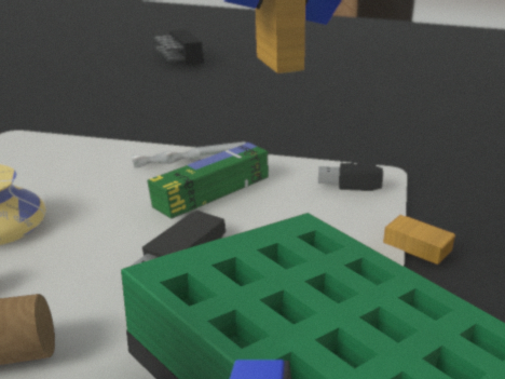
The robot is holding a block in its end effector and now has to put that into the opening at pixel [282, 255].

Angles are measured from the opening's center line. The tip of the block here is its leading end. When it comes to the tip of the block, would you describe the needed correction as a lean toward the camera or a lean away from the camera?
Toward
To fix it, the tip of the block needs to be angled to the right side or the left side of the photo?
It needs to be angled to the left side.
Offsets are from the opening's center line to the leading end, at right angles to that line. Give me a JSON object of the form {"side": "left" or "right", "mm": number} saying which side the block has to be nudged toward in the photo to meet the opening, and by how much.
{"side": "right", "mm": 5.7}
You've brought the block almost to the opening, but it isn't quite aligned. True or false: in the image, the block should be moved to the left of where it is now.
False
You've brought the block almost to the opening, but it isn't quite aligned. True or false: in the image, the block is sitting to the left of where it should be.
True
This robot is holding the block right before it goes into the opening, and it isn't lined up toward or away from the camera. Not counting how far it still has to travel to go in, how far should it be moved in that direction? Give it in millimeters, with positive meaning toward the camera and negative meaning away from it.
+5.3 mm
